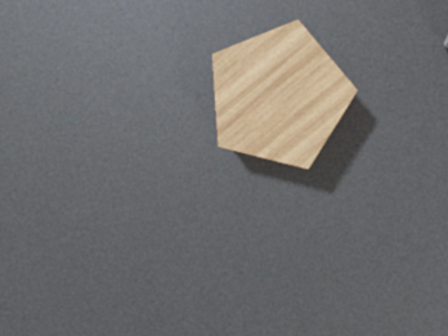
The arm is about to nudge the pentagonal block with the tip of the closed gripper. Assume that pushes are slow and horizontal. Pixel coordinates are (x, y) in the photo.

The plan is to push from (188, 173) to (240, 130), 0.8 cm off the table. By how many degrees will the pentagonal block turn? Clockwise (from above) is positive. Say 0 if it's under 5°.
0
